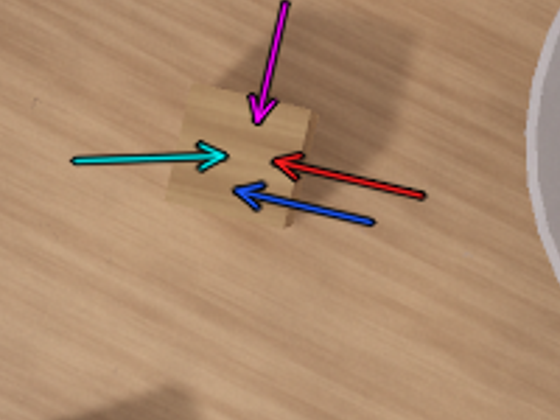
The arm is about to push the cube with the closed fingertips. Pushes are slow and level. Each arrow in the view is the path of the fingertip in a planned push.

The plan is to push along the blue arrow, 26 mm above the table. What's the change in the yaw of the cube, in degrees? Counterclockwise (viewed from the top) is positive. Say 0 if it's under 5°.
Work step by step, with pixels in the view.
The push goes from (371, 222) to (237, 191).
In the view, it goes mostly left.
The center of mass is at (244, 156).
The push's line passes below the center of mass.
Pushing left, below the center of mass, turns it clockwise.
Answer: -19
